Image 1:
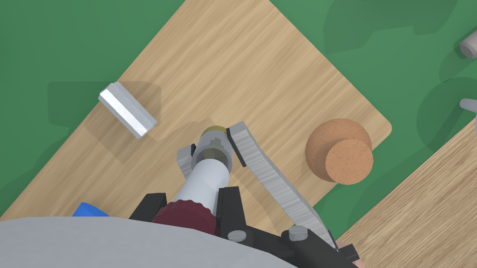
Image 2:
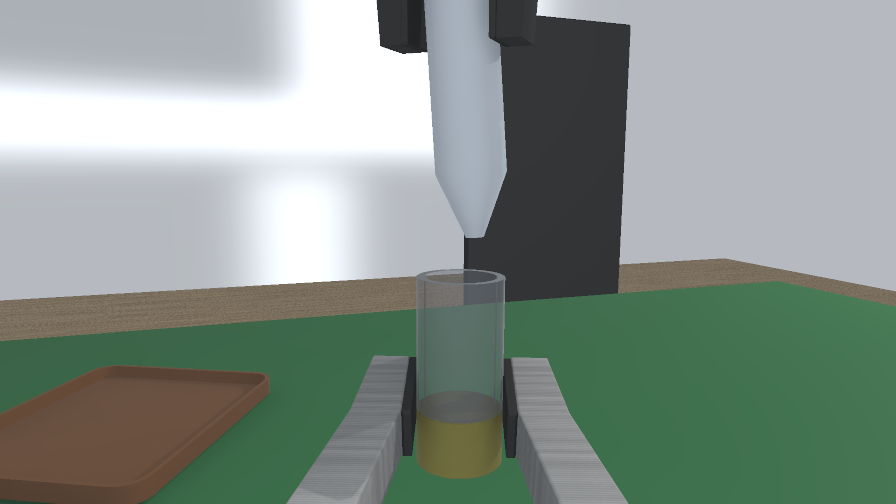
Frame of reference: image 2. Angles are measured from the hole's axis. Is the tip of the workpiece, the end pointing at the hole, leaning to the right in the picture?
Yes

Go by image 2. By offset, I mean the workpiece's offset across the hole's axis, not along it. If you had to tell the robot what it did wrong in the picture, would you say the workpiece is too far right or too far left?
I'd say it's too far right.

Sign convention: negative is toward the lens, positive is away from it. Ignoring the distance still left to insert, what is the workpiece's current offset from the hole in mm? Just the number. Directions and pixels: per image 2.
0.9

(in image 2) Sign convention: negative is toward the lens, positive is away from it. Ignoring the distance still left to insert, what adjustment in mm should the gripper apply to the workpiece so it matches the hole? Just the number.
-0.9

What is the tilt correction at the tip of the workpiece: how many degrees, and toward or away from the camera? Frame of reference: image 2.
2° away from the camera
